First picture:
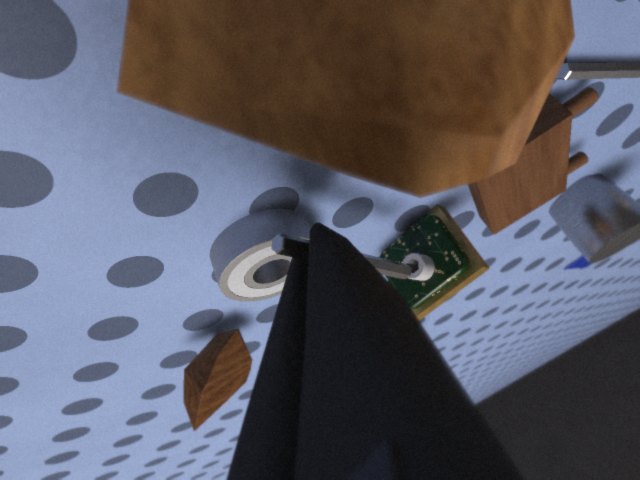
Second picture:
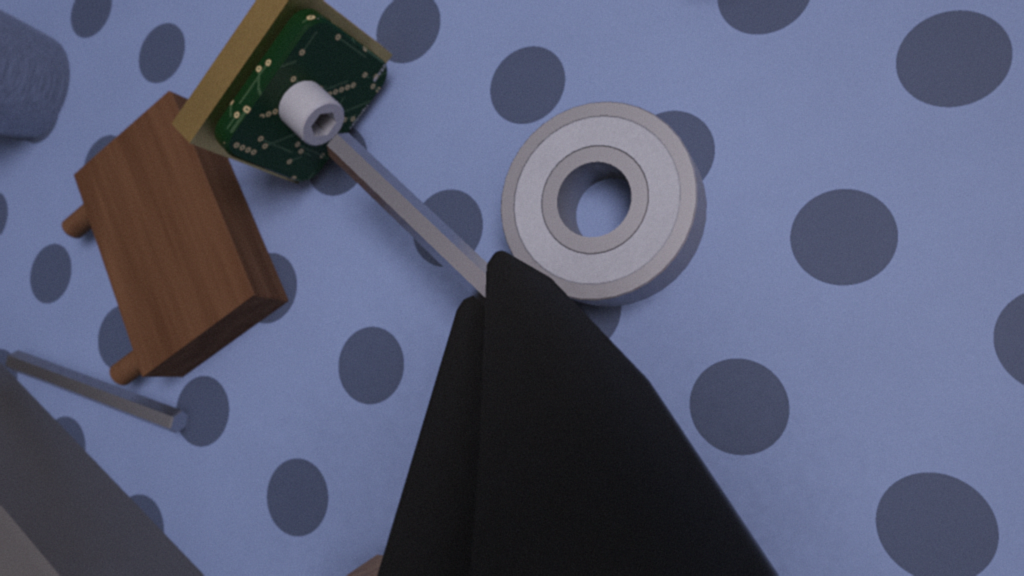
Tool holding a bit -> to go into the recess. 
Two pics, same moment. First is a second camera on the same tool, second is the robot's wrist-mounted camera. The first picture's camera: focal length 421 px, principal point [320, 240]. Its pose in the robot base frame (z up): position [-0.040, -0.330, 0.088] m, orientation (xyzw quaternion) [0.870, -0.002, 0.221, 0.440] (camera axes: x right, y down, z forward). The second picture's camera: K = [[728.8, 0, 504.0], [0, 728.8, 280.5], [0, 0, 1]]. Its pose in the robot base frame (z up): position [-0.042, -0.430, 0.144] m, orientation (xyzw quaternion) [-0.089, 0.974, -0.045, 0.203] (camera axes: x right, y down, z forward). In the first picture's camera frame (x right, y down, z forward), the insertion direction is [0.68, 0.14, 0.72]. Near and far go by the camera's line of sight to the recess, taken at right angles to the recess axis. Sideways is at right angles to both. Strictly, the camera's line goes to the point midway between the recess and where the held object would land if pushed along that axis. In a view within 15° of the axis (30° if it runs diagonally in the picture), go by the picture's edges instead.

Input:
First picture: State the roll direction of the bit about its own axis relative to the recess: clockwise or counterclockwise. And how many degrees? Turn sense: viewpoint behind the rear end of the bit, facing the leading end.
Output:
clockwise, 7°
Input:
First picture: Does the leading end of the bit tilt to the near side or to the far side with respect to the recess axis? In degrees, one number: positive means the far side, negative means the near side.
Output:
-1
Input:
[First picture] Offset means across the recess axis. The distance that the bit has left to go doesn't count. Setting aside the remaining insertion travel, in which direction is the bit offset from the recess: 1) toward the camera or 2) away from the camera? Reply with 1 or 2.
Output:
1
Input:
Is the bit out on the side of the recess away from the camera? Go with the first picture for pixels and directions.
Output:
No
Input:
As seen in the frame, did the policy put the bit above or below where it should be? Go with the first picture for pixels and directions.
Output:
Below
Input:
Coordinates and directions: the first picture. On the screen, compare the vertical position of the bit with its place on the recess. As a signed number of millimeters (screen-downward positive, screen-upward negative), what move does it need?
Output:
-2.8 mm
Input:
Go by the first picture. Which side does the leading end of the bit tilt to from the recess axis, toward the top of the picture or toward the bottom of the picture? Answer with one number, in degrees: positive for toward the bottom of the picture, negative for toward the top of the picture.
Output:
2
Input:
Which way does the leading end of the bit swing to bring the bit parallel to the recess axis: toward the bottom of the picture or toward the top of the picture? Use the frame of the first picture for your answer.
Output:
up
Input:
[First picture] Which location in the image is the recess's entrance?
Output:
[412, 265]
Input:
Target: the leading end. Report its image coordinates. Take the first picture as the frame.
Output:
[405, 271]
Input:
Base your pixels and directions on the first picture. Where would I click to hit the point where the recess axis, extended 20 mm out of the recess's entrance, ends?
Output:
[385, 260]
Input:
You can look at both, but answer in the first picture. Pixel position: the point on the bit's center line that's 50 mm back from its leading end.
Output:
[318, 252]
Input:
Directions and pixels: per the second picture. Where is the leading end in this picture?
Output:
[337, 143]
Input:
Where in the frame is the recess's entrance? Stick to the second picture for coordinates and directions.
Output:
[323, 124]
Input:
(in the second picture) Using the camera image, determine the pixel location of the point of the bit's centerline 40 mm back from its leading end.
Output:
[469, 269]
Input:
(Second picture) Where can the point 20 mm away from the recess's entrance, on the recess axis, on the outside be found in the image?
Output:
[381, 178]
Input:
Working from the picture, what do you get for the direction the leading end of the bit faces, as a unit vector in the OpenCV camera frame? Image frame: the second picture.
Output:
[-0.69, -0.64, 0.34]
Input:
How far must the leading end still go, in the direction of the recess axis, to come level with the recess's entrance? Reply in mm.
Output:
9.1 mm
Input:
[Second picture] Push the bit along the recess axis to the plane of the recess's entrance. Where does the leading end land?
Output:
[311, 118]
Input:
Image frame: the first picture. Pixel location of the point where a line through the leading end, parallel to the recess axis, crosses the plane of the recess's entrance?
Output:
[417, 273]
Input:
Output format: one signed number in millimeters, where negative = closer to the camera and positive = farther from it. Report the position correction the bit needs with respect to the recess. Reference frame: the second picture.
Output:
4.0
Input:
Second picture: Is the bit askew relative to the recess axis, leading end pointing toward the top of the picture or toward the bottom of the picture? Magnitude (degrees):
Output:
0°
